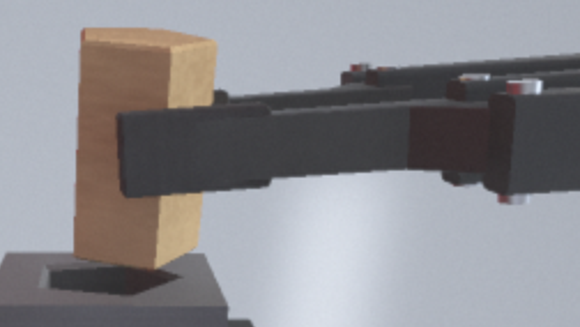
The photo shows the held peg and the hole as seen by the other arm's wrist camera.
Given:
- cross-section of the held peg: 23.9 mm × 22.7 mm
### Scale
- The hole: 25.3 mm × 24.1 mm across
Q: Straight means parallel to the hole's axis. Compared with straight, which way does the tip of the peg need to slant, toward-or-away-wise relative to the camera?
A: Toward the camera

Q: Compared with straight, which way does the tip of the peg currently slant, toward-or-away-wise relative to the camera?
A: Away from the camera

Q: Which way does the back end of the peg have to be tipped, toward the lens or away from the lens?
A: Away from the lens

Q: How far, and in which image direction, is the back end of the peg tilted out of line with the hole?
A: 2.4° to the right

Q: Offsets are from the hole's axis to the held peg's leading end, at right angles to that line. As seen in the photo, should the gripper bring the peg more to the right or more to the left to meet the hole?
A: It should bring it more to the left.

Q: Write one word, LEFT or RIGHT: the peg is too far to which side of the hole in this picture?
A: RIGHT

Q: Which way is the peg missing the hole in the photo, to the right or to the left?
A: It's missing it to the right.
